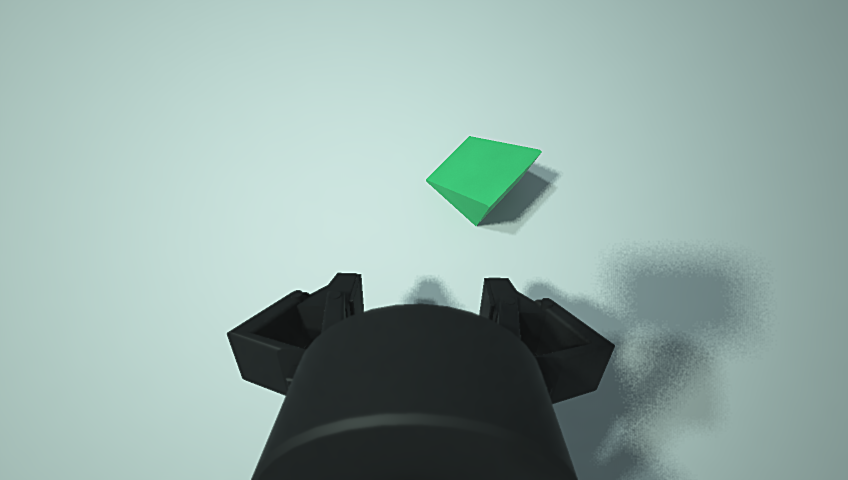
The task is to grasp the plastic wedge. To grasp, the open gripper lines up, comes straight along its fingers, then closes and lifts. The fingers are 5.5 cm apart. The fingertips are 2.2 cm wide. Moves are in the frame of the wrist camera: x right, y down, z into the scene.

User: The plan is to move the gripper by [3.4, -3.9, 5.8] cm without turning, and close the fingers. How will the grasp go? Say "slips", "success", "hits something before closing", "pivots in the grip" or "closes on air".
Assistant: slips

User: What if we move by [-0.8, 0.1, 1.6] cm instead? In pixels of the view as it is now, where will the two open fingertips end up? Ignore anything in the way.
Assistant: [352, 289] and [460, 293]

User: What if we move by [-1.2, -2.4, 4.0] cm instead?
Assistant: [354, 240] and [449, 243]
